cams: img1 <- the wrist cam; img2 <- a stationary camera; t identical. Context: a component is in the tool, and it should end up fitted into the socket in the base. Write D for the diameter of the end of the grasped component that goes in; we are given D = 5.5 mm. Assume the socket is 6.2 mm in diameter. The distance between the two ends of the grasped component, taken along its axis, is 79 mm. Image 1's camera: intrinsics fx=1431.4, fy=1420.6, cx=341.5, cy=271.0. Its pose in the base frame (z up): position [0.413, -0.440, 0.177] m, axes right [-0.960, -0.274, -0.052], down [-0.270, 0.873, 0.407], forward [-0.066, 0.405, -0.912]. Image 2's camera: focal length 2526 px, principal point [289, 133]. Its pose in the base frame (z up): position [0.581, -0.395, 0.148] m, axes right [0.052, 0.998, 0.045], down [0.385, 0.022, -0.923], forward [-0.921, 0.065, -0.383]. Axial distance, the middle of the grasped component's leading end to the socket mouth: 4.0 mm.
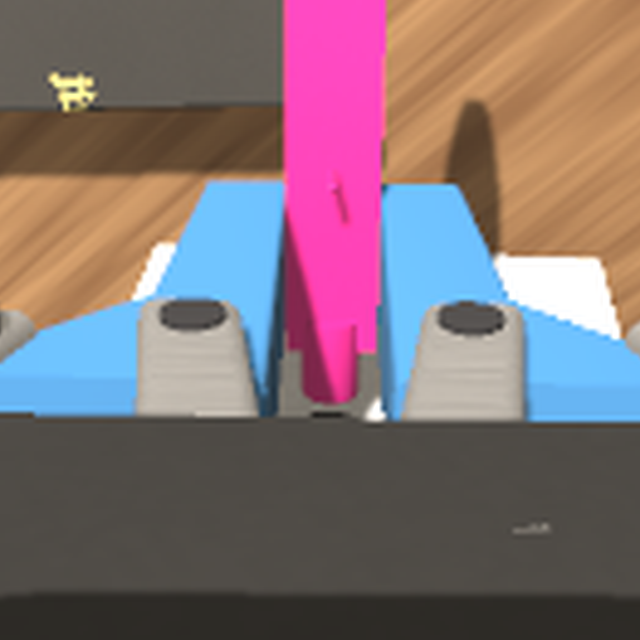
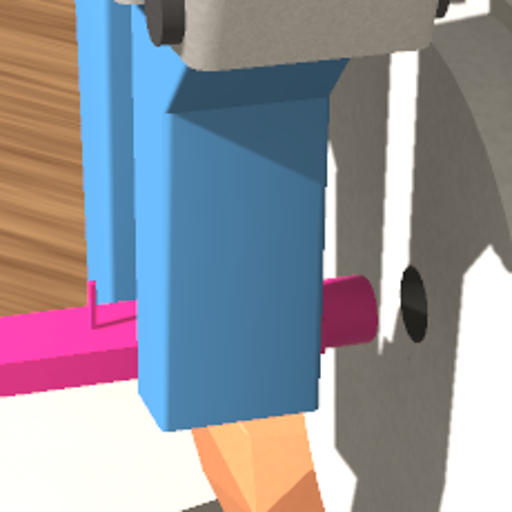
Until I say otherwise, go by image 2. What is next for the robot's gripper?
It's lined up and straight, so slide it straight in.
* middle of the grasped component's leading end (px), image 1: [330, 391]
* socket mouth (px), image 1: [329, 427]
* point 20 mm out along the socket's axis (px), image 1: [332, 234]
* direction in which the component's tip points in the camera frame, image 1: [-0.02, 0.92, 0.38]
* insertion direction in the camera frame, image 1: [-0.02, 0.91, 0.41]
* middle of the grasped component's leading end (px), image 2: [366, 308]
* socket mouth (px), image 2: [413, 304]
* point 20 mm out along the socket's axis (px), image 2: [171, 330]
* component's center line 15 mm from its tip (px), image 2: [184, 332]
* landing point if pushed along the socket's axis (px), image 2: [413, 303]
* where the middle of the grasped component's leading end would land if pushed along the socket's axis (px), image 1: [329, 427]

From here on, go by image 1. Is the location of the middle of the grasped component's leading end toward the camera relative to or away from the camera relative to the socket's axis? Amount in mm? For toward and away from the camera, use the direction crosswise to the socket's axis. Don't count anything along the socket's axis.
0 mm
